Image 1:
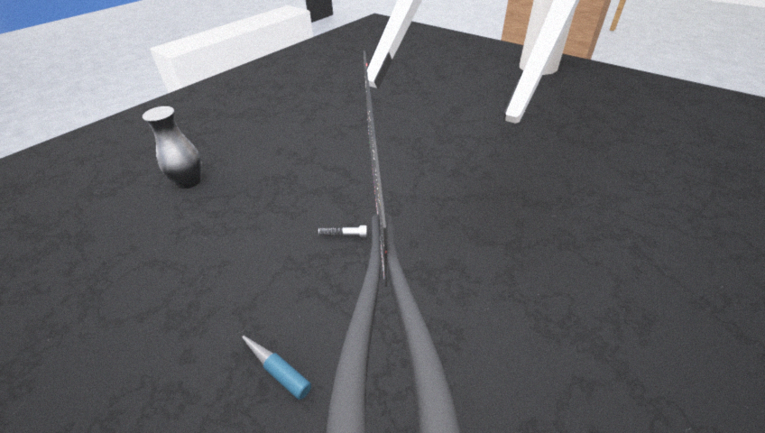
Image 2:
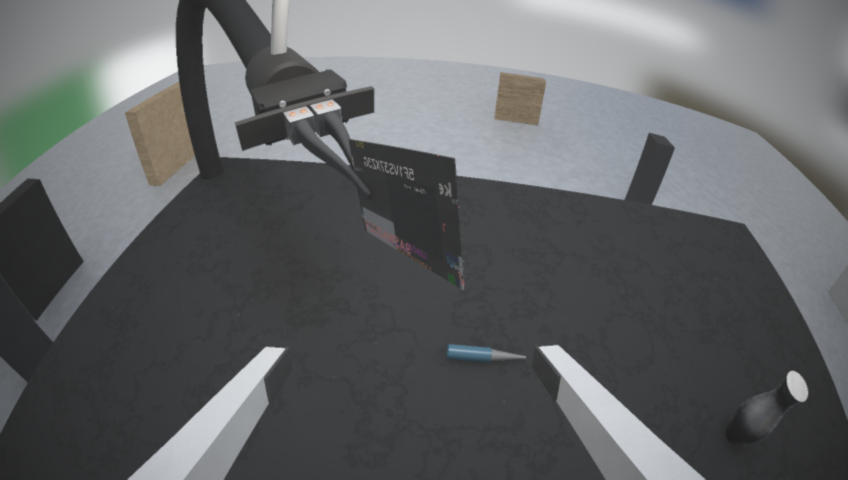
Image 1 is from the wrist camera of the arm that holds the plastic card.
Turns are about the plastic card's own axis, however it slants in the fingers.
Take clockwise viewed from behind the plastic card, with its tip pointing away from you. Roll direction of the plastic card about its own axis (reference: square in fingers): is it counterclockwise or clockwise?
Counterclockwise

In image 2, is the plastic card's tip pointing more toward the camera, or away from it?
Toward

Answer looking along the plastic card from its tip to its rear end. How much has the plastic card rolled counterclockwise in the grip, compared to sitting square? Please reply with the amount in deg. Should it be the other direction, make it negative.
-2.4

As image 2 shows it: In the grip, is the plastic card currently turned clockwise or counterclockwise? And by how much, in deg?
2.4° clockwise
